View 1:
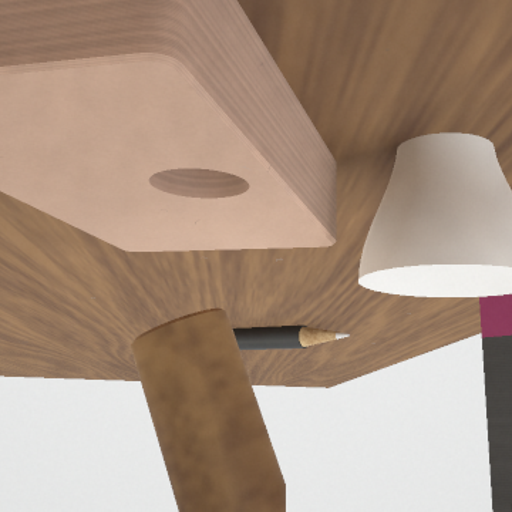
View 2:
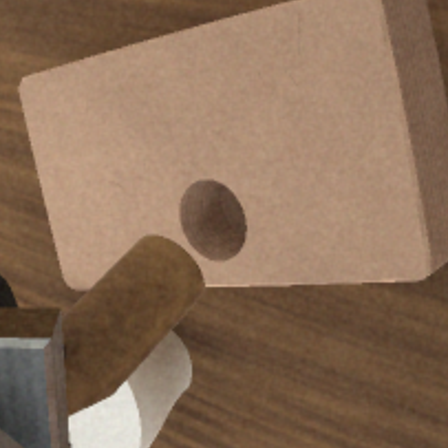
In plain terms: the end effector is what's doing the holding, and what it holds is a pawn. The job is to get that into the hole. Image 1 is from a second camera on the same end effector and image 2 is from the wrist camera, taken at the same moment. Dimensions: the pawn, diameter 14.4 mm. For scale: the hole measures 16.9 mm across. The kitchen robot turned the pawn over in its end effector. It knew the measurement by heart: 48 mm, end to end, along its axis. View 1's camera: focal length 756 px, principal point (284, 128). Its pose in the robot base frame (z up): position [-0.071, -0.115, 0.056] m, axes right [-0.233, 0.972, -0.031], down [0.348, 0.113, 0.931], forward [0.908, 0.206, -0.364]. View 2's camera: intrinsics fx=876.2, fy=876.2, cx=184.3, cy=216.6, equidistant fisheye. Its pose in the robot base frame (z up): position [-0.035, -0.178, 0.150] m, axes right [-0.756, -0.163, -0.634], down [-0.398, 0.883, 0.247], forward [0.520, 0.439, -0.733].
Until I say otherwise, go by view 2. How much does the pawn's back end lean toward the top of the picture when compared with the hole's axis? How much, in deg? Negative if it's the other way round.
-19

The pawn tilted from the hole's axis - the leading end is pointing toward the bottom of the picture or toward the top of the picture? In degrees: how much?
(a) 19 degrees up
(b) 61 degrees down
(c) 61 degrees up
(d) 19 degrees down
a

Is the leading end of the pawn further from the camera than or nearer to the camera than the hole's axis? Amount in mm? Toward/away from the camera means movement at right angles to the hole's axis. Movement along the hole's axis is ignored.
Nearer, 9.1 mm

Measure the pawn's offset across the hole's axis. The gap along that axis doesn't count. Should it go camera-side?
No.

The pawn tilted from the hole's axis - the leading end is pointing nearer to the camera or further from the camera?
Nearer
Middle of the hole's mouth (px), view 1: (199, 184)
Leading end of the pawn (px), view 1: (178, 326)
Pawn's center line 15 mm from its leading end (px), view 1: (211, 430)
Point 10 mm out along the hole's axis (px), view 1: (195, 242)
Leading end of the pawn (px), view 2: (172, 266)
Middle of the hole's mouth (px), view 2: (212, 220)
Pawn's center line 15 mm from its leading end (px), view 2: (118, 323)
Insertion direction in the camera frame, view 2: [0.63, -0.25, 0.73]
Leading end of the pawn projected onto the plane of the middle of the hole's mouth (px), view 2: (254, 229)
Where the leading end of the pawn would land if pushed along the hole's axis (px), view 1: (191, 164)
